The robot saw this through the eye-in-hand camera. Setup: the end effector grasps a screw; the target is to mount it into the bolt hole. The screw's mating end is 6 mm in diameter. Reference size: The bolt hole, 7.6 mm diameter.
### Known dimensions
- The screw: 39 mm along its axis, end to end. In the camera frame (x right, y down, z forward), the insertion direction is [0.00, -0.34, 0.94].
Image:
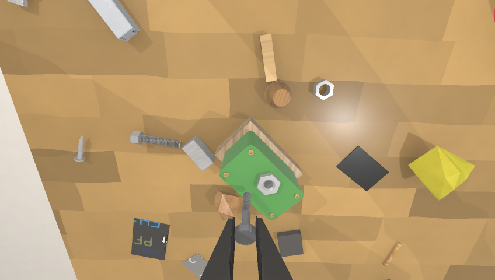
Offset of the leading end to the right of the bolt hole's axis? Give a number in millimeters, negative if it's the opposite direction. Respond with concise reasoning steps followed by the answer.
Leading end at (247, 194), bolt hole at (268, 185)
Gap along the axis ≈ 1.6 mm
Pushed straight in, it lands at (247, 193)
Its miss has a component of 22.1 px to the left
Scale that way ≈ 1.24 px/mm
Offset = 22.1 / 1.24 = 17.8 mm
Final answer: -17.8
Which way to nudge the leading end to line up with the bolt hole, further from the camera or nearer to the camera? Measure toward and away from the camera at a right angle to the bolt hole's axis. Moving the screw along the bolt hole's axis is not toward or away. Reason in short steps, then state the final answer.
Leading end at (247, 194), bolt hole at (268, 185)
Gap along the axis ≈ 1.6 mm
Pushed straight in, it lands at (247, 193)
Its miss has a component of 6.0 px further from the camera
Scale that way ≈ 1.07 px/mm
Offset = 6.0 / 1.07 = 5.6 mm
Final answer: Nearer
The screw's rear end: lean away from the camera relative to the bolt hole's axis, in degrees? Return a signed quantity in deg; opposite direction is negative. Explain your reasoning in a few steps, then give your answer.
Leading end at (247, 194)
30 mm back along its center line: (245, 225)
If it were straight, that would be at (247, 221)
The difference has a component of 4.7 px further from the camera
At about 1.21 px/mm, that's 4.7 / 1.21 = 3.9 mm
Its rear end leans asin(3.9 / 30) = 7° that way, so its leading end points nearer to the camera
Final answer: 7
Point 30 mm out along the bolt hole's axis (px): (273, 210)
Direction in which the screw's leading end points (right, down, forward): [0.03, -0.46, 0.89]
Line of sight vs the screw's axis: 42°
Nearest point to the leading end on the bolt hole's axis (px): (268, 186)
